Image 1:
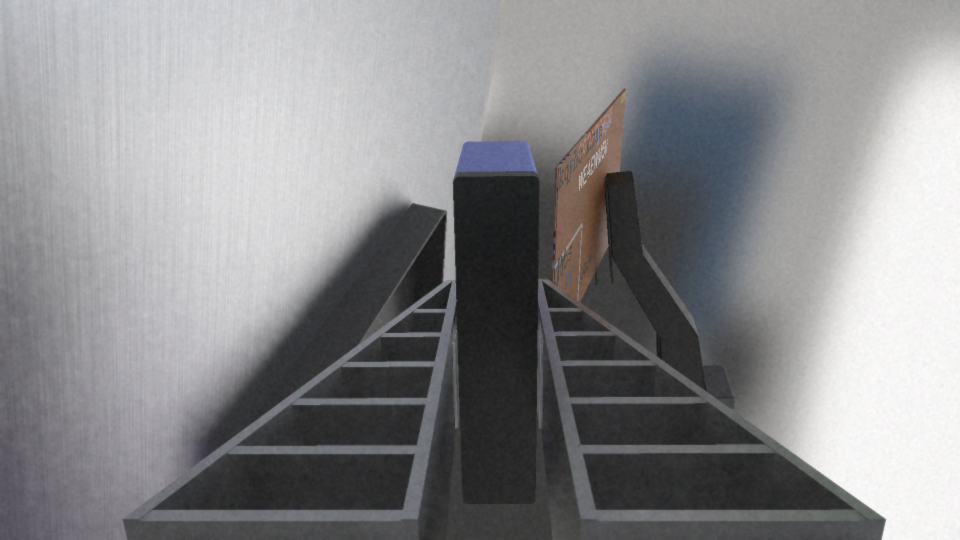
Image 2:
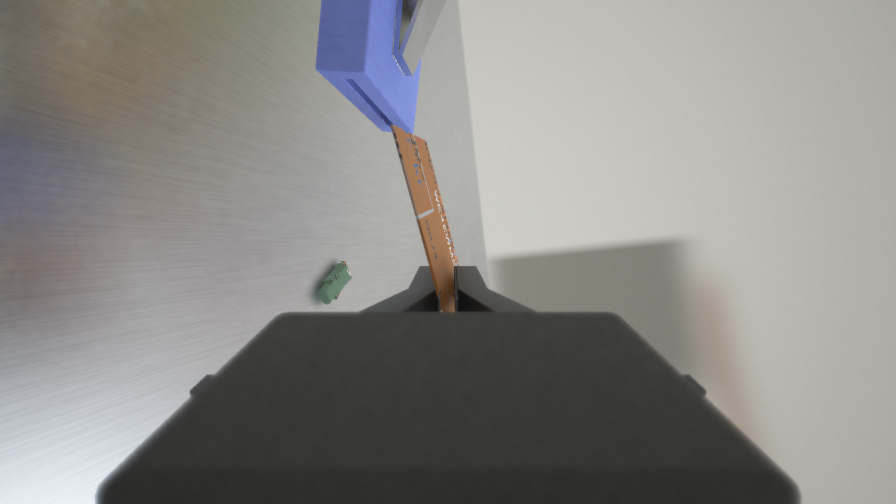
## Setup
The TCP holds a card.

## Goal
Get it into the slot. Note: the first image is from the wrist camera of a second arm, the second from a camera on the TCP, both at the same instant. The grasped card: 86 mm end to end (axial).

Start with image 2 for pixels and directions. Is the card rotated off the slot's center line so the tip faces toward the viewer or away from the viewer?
Toward

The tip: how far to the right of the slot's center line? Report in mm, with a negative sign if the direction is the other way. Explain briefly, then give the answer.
Tip at (411, 134), slot at (375, 109)
Gap along the axis ≈ 7.8 mm
Pushed straight in, it lands at (413, 112)
Its miss has a component of 38.7 px to the right
Scale that way ≈ 2.79 px/mm
Offset = 38.7 / 2.79 = 13.9 mm
Answer: 13.9

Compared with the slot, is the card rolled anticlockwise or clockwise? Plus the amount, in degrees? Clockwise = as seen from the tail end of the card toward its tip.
2° anticlockwise

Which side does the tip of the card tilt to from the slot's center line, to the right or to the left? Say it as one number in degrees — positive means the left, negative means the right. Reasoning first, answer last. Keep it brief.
Tip at (411, 134)
50 mm back along its center line: (446, 264)
If it were straight, that would be at (397, 269)
The difference has a component of 48.7 px to the right
At about 2.64 px/mm, that's 48.7 / 2.64 = 18.4 mm
Its tail end leans asin(18.4 / 50) = 22° that way, so its tip points to the left
Answer: 22

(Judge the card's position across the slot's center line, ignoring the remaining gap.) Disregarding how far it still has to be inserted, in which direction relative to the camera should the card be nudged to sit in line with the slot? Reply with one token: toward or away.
away

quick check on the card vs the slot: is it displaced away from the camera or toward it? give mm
toward the camera, 3.6 mm

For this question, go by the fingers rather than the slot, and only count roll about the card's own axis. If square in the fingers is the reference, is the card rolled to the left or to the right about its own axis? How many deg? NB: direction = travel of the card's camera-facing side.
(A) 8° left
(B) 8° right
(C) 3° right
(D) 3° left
A

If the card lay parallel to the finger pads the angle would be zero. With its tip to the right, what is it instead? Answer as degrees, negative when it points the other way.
-15
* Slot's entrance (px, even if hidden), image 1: (496, 281)
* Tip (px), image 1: (553, 268)
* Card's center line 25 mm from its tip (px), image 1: (577, 230)
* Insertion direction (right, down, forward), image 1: [-0.02, 0.33, -0.94]
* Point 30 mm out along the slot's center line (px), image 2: (367, 191)
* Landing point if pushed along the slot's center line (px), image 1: (555, 279)

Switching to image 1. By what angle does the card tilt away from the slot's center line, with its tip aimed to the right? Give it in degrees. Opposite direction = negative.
-21

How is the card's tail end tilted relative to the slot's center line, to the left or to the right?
Right

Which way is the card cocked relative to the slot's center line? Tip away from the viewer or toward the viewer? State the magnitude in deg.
5° away

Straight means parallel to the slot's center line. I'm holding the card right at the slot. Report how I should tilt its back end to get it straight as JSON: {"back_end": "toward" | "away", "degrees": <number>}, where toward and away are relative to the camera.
{"back_end": "away", "degrees": 5}
